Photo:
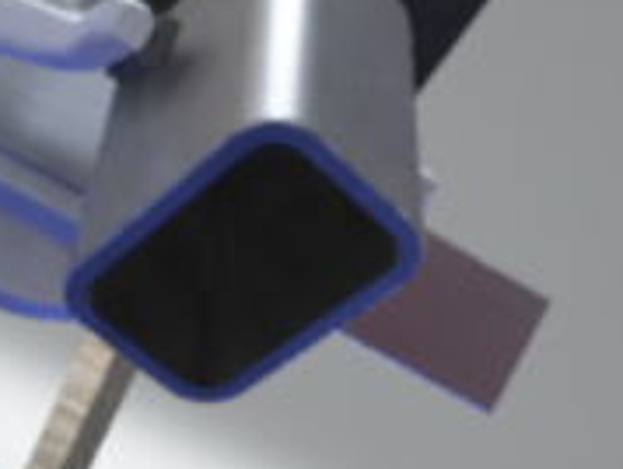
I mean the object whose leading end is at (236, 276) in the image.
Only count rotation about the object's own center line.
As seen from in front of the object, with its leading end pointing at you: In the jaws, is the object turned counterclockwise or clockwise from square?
clockwise
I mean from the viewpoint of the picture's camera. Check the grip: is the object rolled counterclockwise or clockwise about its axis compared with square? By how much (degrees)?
12.5° clockwise
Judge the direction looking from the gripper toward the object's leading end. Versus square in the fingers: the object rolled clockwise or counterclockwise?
counterclockwise
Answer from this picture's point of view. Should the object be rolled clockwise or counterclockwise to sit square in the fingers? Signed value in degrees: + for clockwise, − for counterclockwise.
-12.5
